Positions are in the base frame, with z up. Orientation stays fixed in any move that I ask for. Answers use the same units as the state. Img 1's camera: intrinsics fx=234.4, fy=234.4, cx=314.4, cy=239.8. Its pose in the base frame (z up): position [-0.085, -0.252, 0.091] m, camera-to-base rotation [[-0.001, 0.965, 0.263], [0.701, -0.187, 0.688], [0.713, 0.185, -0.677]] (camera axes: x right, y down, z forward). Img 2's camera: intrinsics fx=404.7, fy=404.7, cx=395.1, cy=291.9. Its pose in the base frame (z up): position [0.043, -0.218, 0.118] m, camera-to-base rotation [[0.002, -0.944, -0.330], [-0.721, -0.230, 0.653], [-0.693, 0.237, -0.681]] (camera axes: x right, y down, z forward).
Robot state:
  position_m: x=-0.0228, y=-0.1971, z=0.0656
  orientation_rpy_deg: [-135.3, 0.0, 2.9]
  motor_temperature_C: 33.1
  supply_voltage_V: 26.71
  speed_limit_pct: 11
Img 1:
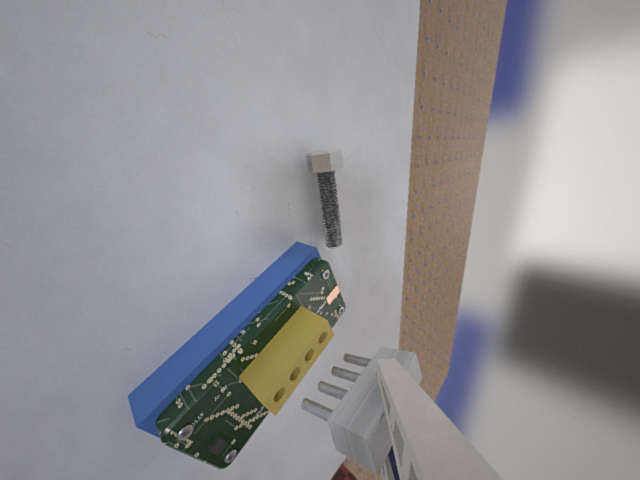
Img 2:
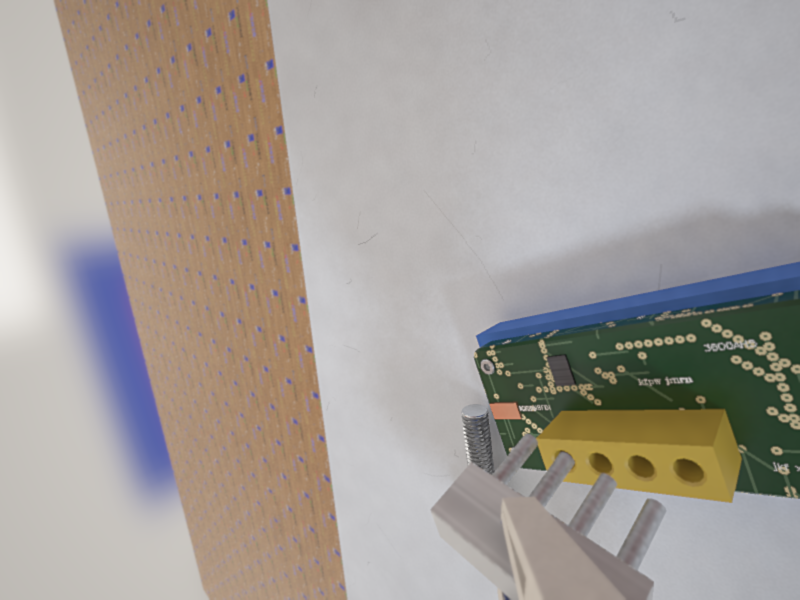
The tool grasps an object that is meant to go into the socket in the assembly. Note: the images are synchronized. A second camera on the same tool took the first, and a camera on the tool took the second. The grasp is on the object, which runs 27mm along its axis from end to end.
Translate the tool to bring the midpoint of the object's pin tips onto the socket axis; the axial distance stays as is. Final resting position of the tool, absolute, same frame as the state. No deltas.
x=-0.0253, y=-0.2008, z=0.0656

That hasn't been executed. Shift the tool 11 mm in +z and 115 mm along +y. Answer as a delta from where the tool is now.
x=0.0000, y=0.1150, z=0.0110
